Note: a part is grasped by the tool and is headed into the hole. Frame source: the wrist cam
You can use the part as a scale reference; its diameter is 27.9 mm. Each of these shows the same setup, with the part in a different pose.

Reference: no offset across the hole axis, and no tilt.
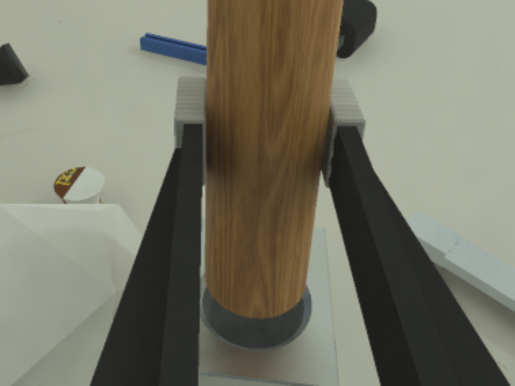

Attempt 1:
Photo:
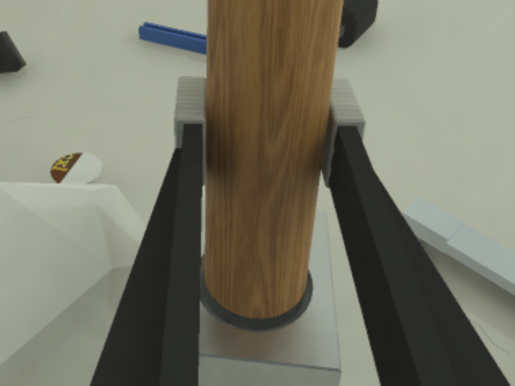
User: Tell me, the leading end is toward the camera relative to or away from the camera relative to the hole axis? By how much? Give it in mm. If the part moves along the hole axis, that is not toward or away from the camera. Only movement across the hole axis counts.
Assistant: toward, 0.2 mm
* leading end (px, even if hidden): (254, 279)
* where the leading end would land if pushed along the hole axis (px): (254, 280)

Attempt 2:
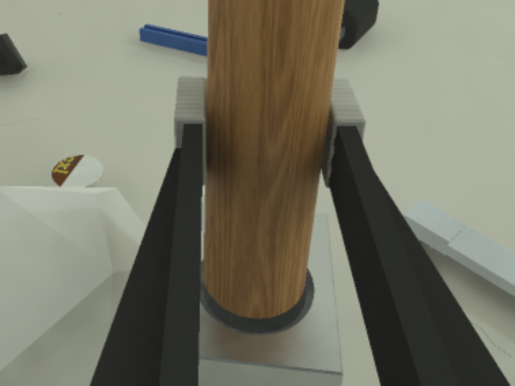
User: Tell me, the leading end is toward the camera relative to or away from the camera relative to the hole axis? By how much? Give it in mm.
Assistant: away, 0.1 mm
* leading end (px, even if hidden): (253, 279)
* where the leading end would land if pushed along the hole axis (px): (253, 281)

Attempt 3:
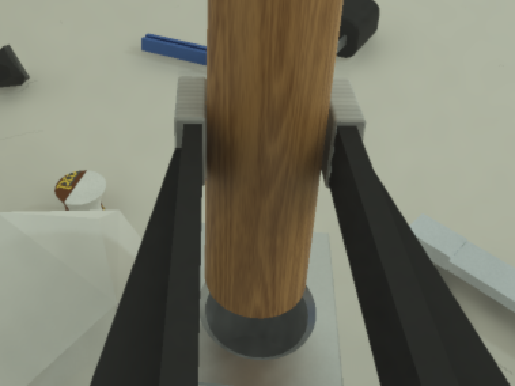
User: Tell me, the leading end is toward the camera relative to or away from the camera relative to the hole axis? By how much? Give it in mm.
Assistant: away, 2.3 mm
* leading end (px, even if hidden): (254, 279)
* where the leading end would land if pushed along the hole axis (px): (253, 297)

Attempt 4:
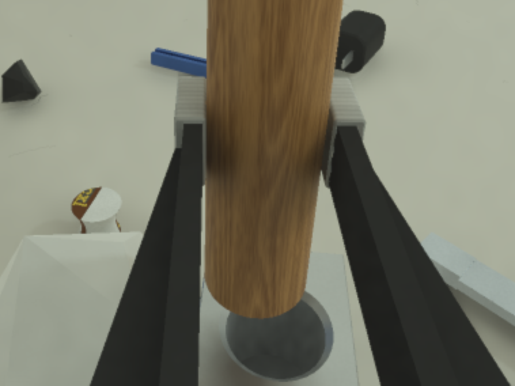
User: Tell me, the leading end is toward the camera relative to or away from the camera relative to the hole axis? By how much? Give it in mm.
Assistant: away, 0.9 mm
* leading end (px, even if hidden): (254, 279)
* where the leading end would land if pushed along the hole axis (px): (251, 320)

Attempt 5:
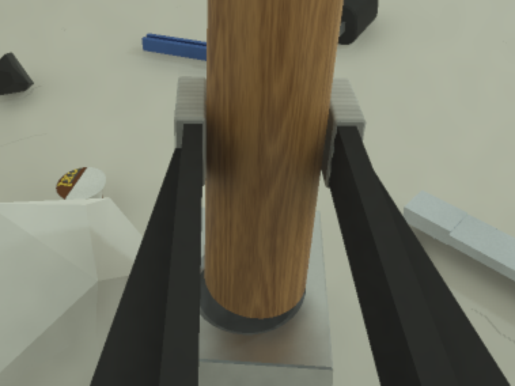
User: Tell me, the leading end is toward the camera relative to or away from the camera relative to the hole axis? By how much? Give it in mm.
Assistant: toward, 1.6 mm
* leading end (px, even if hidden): (254, 279)
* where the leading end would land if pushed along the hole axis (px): (255, 287)

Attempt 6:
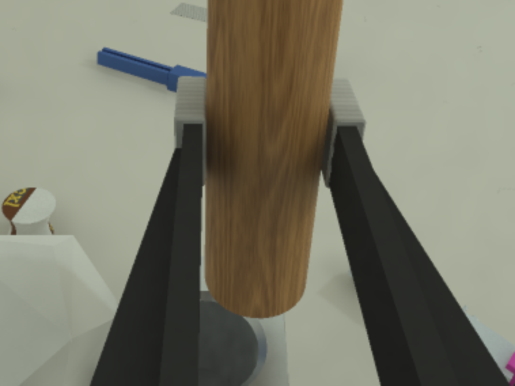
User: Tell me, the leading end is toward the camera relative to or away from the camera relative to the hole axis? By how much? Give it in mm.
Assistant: away, 9.4 mm
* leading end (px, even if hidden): (254, 279)
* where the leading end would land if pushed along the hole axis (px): (246, 319)

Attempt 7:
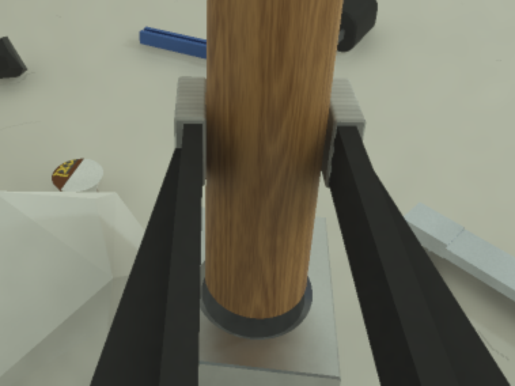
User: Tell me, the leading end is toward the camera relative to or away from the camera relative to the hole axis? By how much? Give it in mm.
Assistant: away, 0.1 mm
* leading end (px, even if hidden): (255, 279)
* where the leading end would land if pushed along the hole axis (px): (254, 286)
